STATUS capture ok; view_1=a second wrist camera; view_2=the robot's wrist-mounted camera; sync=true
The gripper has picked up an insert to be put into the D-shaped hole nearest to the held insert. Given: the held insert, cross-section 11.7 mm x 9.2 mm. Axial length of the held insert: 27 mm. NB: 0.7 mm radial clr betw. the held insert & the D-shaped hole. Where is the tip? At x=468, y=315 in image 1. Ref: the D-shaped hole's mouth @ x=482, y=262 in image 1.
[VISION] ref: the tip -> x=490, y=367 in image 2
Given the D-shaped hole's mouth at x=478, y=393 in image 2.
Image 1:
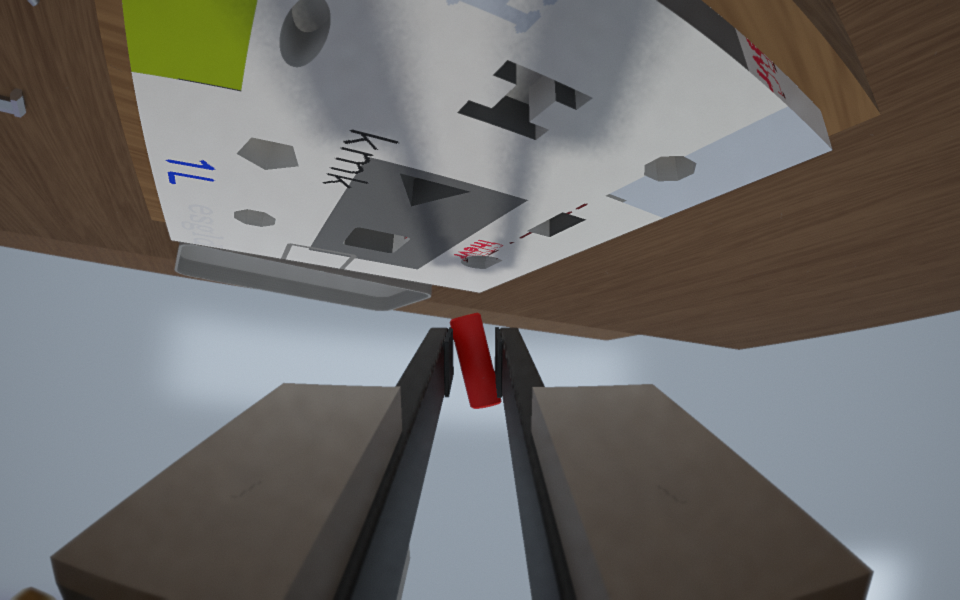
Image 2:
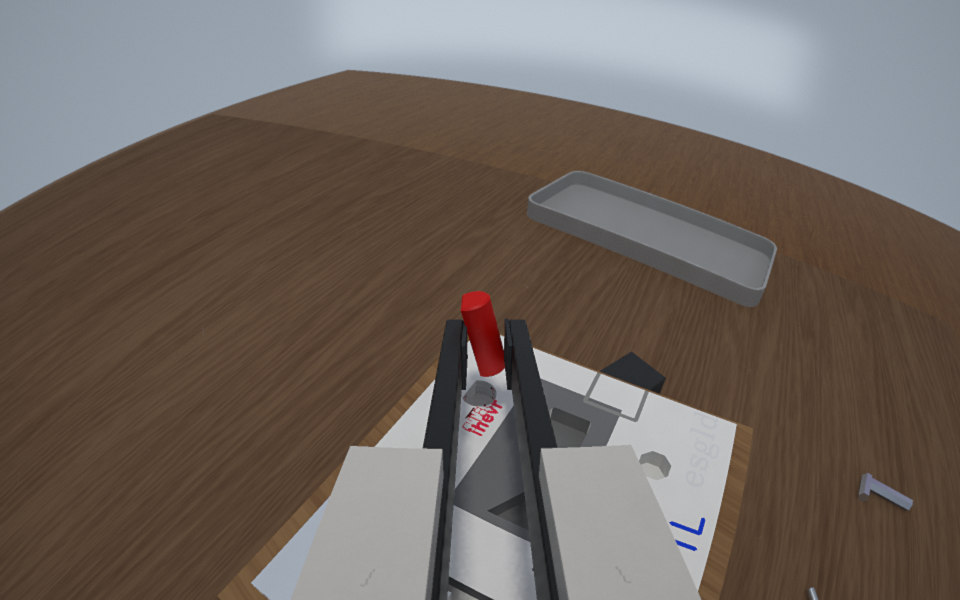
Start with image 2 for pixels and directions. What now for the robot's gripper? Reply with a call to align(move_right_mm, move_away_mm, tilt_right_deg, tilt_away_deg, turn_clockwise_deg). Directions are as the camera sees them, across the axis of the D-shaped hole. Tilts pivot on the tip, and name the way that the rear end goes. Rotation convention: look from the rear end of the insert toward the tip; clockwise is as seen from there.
align(-3.6, 3.7, 16, -9, 29)
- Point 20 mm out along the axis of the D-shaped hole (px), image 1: x=479, y=327
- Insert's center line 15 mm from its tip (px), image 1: x=480, y=365
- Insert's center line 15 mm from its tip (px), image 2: x=480, y=330
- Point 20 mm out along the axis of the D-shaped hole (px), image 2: x=480, y=353
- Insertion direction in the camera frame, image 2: [-0.04, 0.80, 0.60]
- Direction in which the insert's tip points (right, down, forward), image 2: [0.24, 0.86, 0.45]
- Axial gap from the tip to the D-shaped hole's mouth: 17.4 mm
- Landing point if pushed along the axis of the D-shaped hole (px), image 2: x=488, y=401
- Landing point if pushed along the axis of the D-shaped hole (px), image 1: x=470, y=258
